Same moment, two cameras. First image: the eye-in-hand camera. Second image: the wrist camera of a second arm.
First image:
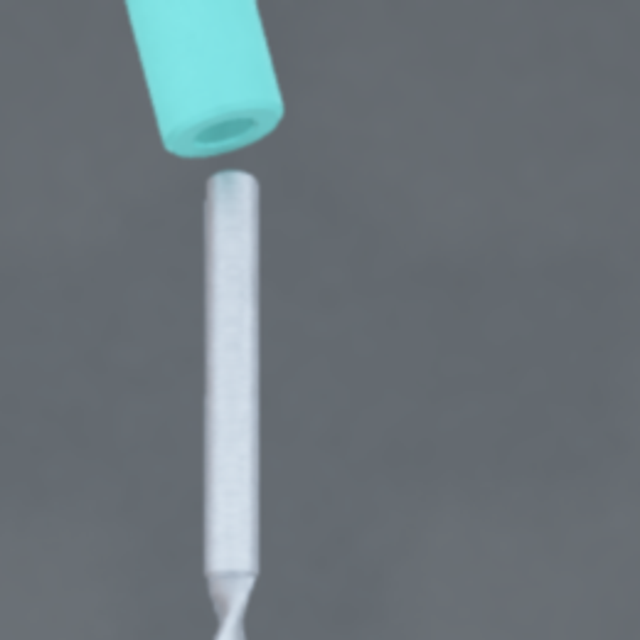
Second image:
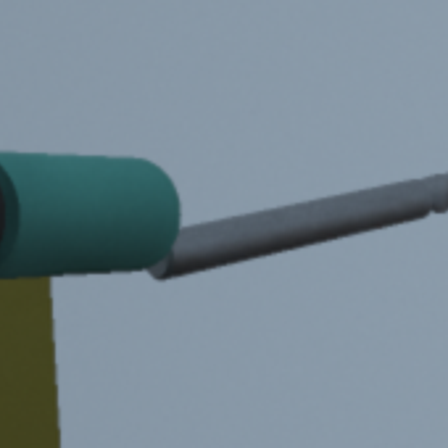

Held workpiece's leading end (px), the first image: [232, 179]
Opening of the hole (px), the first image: [225, 133]
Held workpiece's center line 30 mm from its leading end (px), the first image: [230, 601]
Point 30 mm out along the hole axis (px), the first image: [338, 561]
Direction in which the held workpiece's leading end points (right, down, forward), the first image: [0.01, -0.98, 0.17]
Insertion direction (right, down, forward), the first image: [-0.25, -0.97, 0.02]
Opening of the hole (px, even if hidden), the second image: [135, 214]
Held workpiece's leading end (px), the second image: [154, 257]
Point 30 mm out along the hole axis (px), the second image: [348, 213]
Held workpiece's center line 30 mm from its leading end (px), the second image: [431, 196]
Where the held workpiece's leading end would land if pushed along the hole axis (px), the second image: [135, 258]
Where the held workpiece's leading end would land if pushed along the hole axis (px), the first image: [224, 149]
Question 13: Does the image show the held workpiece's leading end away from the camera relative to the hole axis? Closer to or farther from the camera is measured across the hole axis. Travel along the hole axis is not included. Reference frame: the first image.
Yes
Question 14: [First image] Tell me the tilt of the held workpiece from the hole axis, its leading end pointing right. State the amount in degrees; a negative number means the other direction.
14
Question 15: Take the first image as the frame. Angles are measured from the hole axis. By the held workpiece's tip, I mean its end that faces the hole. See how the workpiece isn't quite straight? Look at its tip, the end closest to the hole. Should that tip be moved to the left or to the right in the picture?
Left
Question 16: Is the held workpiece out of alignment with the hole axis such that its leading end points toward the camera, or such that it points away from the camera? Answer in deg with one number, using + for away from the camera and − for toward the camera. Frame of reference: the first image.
11
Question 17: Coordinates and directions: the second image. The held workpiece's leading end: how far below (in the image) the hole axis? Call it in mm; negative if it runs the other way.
3.2
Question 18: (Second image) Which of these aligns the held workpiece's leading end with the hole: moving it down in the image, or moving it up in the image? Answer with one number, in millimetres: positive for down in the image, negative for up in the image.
-3.2
